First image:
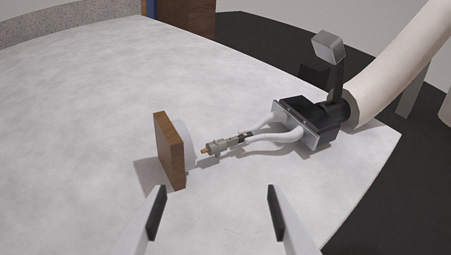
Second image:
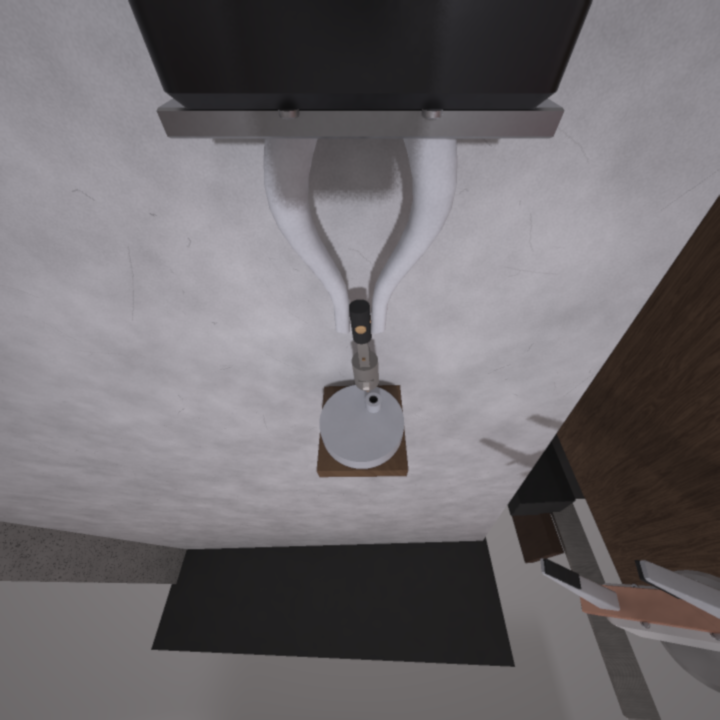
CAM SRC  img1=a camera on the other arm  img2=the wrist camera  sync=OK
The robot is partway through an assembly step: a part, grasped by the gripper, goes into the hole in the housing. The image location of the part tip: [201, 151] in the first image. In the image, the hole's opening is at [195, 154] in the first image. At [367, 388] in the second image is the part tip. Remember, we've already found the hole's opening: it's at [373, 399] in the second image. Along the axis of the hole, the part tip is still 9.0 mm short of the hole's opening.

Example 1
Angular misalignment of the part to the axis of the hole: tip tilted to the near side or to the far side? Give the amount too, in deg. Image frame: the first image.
2° to the near side

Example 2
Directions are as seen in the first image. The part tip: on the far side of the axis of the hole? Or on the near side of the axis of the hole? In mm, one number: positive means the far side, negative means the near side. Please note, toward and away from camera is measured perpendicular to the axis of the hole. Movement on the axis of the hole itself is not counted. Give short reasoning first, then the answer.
The first image: tip at [201, 151], hole at [195, 154]
The second image: tip at [367, 388], hole at [373, 399]
Let g be the gap along the axis, d the offset away from the first image's camera, and s the offset downward in the first image
s ≈ -0.6 mm
In the first image it looks 7.3 mm out along the axis: 0.96 g - 0.29 d = 7.3
In the second image it looks 6.8 mm out along the axis: 0.51 g + 0.59 d + 0.63 s = 6.8
Solving: g = 8.9 mm, d = 4.4 mm
Final answer: 4.4
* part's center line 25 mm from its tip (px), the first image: [220, 145]
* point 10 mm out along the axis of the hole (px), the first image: [203, 151]
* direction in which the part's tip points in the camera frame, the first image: [-0.85, 0.26, -0.46]
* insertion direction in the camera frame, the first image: [-0.87, 0.23, -0.43]
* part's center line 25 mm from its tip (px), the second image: [365, 365]
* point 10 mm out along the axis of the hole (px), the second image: [373, 391]
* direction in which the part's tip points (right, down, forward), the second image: [0.08, 0.60, 0.79]
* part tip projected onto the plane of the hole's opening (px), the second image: [367, 396]
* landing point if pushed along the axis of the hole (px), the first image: [194, 154]

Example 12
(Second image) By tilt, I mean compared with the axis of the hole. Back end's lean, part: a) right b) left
b

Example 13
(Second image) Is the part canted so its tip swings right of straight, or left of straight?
Right
